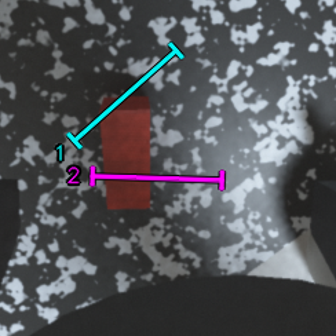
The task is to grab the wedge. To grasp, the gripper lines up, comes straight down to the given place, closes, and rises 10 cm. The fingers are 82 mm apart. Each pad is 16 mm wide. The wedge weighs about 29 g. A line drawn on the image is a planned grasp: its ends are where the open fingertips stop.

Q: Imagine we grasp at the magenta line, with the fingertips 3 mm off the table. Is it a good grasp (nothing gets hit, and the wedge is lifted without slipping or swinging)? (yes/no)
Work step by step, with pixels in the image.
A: Open fingertips: (92, 176) and (221, 180)
Way in: clear.
The fingers overlap it by 11 mm from their tips.
Width at the pads: 34 mm
Once gripped, the pads press on it head-on.
Weight: about 29 g
Center of mass: (126, 143), 25 mm horizontally from the middle of where it's gripped
The pads can hold that.
Answer: yes
